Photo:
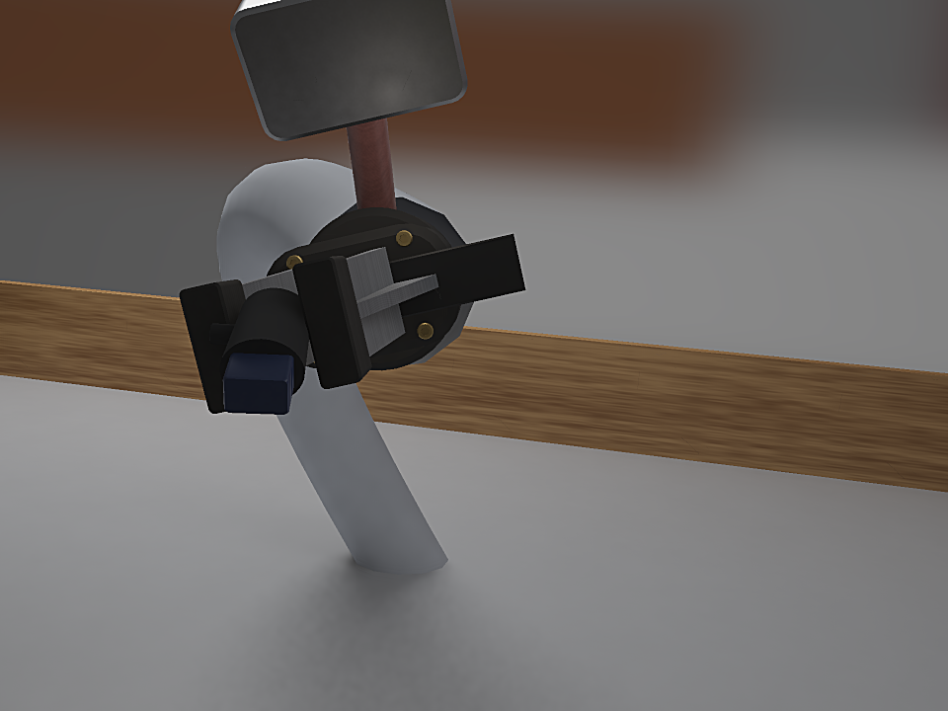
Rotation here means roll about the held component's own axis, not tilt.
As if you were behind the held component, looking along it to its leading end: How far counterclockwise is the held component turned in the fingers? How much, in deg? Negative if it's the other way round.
17
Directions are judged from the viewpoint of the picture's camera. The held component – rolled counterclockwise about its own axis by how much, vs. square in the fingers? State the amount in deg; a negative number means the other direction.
-17
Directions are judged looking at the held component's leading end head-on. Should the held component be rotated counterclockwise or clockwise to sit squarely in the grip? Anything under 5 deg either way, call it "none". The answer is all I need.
counterclockwise
